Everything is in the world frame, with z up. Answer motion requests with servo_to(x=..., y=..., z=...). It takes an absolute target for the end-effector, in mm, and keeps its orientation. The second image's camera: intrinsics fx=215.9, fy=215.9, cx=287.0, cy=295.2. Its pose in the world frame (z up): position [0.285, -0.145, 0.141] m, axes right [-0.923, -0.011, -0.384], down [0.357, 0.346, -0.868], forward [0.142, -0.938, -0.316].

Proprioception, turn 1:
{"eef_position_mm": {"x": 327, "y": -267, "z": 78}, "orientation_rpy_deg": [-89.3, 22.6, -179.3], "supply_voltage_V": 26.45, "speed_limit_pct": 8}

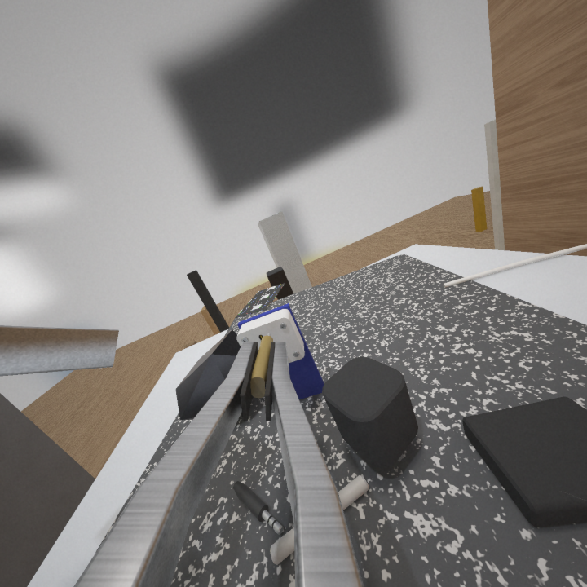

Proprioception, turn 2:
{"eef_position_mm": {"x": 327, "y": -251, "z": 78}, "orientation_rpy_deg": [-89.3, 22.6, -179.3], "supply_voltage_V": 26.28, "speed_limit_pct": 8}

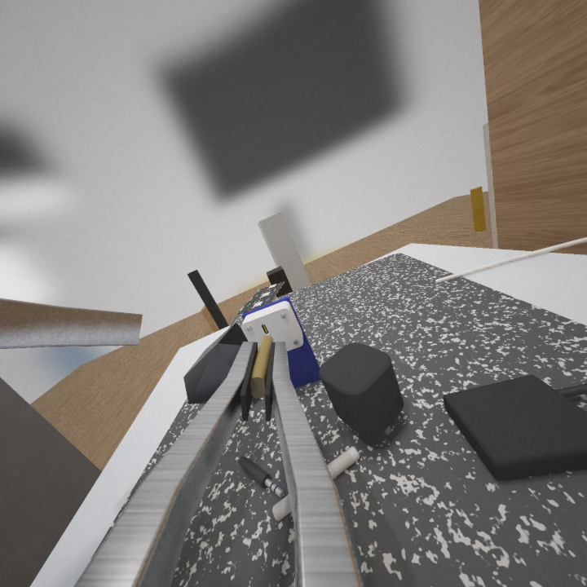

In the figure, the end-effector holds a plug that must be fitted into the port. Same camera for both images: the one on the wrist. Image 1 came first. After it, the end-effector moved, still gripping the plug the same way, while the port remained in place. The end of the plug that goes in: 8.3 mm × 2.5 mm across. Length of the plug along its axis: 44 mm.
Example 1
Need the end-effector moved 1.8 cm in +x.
servo_to(x=345, y=-251, z=78)
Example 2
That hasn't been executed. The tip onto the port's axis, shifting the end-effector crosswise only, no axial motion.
servo_to(x=334, y=-251, z=75)
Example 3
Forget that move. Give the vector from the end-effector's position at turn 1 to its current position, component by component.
{"x": 0, "y": 16, "z": 0}
